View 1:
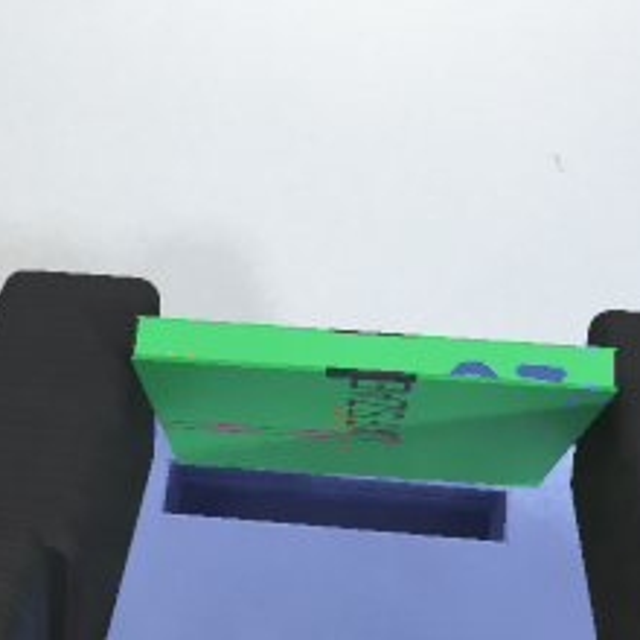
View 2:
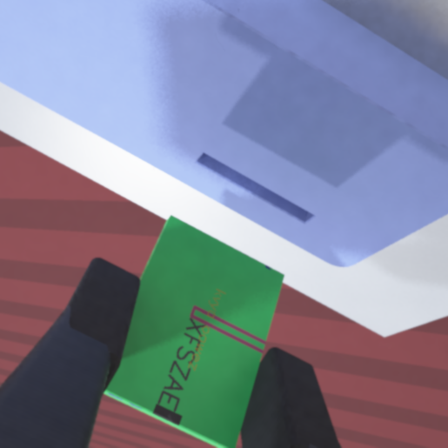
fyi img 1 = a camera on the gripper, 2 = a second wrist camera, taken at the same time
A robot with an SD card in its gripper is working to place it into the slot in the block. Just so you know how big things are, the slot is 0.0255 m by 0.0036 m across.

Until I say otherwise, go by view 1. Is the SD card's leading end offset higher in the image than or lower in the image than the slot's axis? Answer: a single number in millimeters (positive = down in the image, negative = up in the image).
-1
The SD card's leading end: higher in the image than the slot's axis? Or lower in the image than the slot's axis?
Higher
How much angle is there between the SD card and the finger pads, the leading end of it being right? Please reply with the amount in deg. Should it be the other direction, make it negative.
0
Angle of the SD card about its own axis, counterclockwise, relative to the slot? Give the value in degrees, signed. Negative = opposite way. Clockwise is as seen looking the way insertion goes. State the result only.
1
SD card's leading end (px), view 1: [359, 460]
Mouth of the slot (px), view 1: [336, 501]
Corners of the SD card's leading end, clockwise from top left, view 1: [182, 432], [537, 455], [536, 488], [178, 464]
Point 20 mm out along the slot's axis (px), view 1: [340, 456]
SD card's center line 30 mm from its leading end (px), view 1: [374, 361]
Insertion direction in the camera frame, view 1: [-0.05, 0.45, 0.89]
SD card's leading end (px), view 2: [226, 246]
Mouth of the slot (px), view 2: [255, 189]
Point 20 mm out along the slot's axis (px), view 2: [224, 274]
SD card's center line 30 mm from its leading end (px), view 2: [167, 406]
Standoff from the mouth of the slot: 14 mm
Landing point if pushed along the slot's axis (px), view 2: [248, 188]
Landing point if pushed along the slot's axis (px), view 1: [354, 491]
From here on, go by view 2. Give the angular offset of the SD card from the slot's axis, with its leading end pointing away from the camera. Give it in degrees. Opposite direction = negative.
0
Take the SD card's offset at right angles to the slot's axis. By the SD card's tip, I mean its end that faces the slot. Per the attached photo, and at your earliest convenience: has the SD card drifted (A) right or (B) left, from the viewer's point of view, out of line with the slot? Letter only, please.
B
